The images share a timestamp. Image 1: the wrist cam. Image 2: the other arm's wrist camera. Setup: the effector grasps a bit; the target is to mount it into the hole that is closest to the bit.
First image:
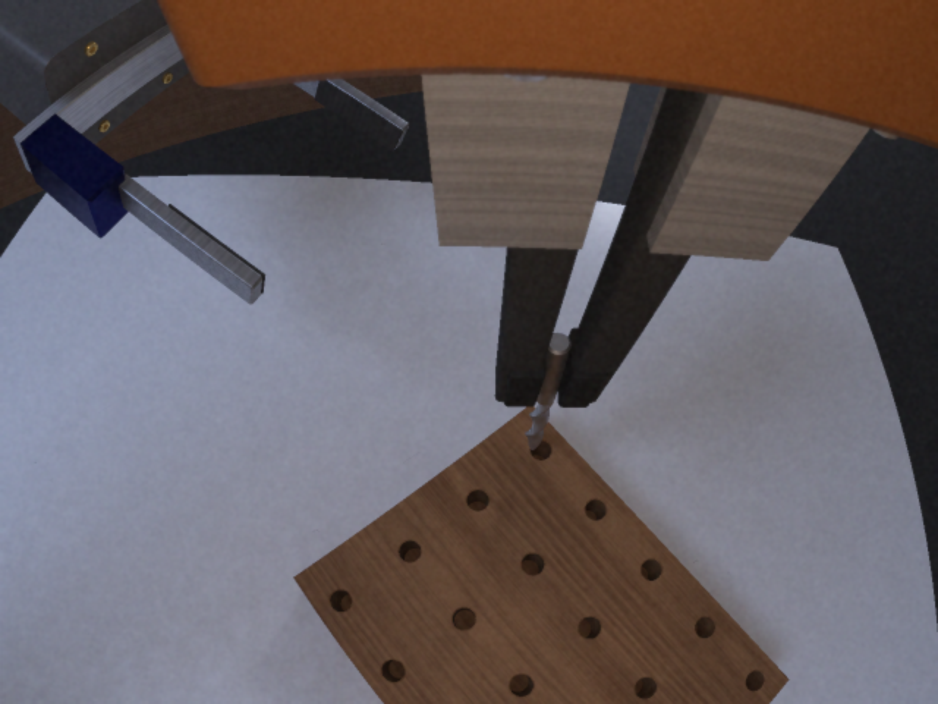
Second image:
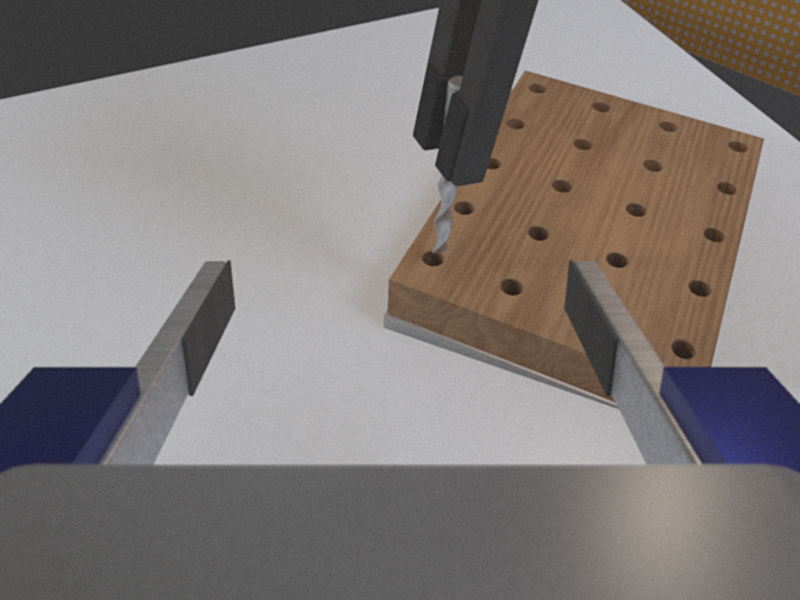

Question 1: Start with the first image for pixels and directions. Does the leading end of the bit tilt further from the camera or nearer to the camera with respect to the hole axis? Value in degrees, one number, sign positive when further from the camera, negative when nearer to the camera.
0
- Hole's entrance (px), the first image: (541, 449)
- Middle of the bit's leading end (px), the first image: (532, 441)
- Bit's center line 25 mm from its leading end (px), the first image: (539, 414)
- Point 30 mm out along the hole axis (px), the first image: (551, 419)
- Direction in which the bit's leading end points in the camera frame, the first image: [0.01, 0.51, 0.86]
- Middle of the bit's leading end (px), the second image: (440, 249)
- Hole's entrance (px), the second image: (433, 257)
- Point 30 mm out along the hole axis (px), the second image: (439, 198)
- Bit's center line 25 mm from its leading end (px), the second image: (446, 198)
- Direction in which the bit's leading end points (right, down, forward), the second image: [-0.04, 0.65, 0.76]
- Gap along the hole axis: 8.5 mm
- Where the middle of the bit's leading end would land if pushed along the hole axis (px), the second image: (438, 265)
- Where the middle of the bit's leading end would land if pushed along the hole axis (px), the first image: (529, 449)
